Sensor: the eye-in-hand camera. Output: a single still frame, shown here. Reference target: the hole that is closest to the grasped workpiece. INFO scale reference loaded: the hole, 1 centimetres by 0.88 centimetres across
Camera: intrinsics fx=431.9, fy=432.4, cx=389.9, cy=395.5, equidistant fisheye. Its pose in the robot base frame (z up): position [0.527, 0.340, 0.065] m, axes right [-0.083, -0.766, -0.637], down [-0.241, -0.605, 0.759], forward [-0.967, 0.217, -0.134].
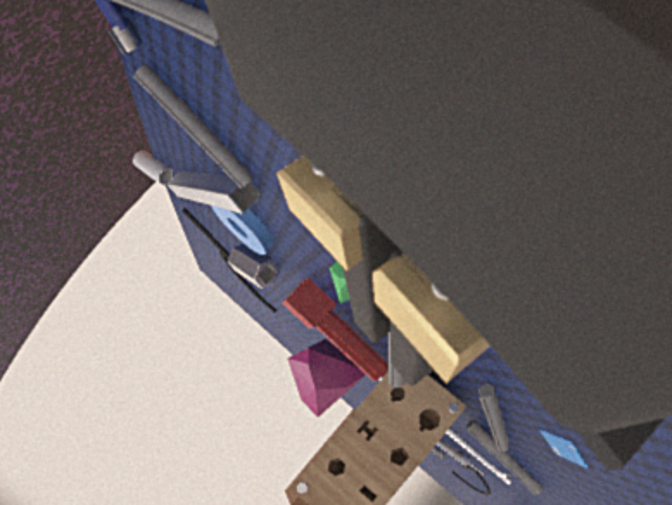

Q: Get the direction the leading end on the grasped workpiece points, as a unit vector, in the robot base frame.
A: [-0.99, 0.11, 0.00]
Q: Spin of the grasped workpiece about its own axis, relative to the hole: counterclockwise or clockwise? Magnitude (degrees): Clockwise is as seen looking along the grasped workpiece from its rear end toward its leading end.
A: clockwise, 14°
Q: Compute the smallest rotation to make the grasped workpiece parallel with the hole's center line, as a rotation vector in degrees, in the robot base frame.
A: [0, 0, 0]
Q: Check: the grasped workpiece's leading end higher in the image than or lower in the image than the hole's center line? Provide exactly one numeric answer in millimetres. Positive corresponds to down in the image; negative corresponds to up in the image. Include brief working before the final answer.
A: Leading end at (398, 379), hole at (398, 393)
Gap along the axis ≈ 29.7 mm
Pushed straight in, it lands at (397, 390)
Its miss has a component of 3.3 px up in the image
Scale that way ≈ 1.68 px/mm
Offset = 3.3 / 1.68 = 2.0 mm
=> -2.0
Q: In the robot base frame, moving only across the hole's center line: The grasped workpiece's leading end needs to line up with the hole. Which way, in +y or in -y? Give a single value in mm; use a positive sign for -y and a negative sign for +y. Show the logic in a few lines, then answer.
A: Move right ≈ 0.5 mm, along [-0.08, -0.77, -0.64]
Move down in the image ≈ 1.9 mm, along [-0.07, -0.63, 0.77]
y: 0.5 × -0.77 + 1.9 × -0.63 = -1.6 mm
=> 1.6
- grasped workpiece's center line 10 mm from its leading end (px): (398, 375)
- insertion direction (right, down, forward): [0.00, 0.17, 0.98]
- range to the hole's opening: 25.4 cm
